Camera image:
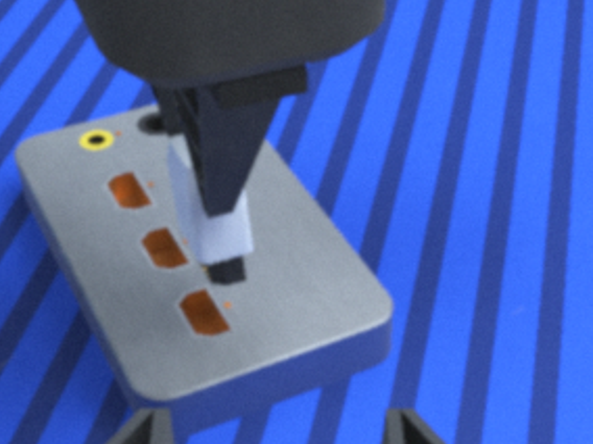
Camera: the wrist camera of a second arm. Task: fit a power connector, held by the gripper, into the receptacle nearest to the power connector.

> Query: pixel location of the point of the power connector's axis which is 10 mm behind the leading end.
(215, 236)
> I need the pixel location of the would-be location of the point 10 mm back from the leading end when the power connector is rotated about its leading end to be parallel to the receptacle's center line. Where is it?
(216, 239)
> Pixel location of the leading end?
(220, 268)
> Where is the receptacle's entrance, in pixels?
(202, 313)
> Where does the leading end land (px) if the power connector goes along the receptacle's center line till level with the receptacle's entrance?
(225, 311)
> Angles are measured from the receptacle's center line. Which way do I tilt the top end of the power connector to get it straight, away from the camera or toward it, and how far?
Toward the camera, 8 degrees
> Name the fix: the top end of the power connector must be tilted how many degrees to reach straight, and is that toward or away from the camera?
8 degrees toward the camera
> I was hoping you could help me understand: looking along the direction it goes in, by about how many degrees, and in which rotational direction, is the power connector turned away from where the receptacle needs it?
4° clockwise
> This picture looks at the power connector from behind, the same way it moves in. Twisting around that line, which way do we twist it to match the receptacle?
Counterclockwise.
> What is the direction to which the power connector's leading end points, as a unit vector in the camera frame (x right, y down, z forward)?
[0.04, 0.74, 0.67]
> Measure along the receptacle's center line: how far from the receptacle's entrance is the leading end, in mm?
16.1 mm
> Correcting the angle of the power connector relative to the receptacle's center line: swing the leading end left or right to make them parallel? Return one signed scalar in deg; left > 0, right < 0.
2
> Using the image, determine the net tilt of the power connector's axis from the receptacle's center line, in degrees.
9
